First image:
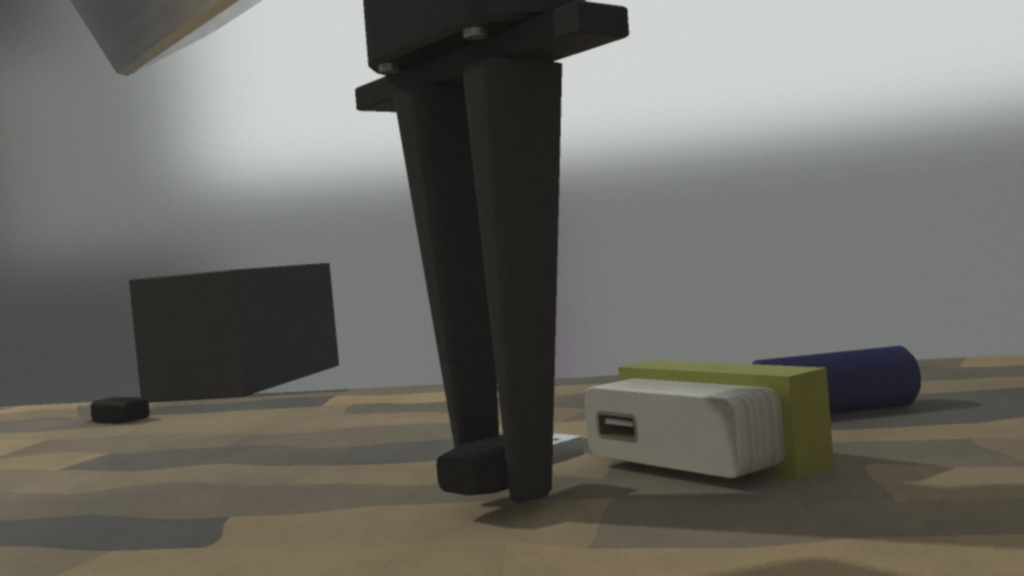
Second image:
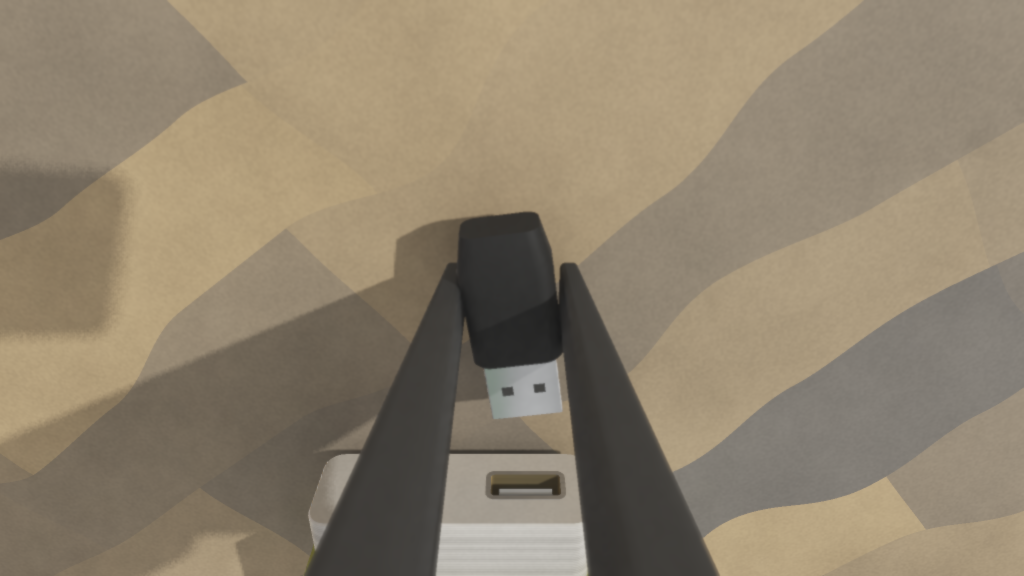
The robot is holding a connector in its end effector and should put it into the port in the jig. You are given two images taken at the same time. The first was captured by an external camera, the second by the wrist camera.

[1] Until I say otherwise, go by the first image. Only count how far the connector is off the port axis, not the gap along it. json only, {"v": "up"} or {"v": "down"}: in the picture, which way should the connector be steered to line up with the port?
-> {"v": "up"}

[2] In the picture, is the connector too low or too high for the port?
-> It's too low in the picture.

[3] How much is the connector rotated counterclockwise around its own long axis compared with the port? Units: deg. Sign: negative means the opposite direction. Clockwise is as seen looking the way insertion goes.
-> 0

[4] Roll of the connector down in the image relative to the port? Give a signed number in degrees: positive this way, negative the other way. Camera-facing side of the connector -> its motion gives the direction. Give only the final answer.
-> 0

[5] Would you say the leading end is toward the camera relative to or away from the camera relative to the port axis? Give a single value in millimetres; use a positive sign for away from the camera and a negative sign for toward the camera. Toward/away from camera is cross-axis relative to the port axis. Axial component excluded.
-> 0

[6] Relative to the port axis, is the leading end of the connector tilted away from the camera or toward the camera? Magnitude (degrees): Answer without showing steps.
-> 7 degrees away

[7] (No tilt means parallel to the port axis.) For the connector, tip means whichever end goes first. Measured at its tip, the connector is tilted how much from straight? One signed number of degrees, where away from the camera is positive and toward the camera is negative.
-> +7°

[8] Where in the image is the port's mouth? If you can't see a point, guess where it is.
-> (616, 426)

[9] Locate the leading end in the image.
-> (564, 443)

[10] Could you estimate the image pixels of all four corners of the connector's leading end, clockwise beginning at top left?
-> (545, 432), (583, 435), (584, 455), (547, 450)

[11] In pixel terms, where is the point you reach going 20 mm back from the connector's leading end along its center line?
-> (504, 461)

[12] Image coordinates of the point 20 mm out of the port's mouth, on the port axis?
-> (553, 441)

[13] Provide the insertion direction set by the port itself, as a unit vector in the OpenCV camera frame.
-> [0.80, -0.09, 0.60]

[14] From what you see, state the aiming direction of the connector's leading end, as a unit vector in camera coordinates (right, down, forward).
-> [0.71, -0.08, 0.70]

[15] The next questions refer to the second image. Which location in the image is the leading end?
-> (527, 408)

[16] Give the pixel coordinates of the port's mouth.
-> (525, 484)

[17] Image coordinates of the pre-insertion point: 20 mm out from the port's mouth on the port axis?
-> (526, 396)

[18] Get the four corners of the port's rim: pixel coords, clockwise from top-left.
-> (491, 474), (559, 474), (561, 495), (490, 495)

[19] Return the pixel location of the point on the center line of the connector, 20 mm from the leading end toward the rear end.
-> (512, 308)

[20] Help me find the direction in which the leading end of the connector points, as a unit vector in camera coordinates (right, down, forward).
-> [0.13, 0.87, 0.47]

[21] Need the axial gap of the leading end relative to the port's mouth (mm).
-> 17

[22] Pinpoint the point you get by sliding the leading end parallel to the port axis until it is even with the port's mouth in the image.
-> (526, 480)

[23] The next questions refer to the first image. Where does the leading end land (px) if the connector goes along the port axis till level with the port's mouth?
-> (616, 430)
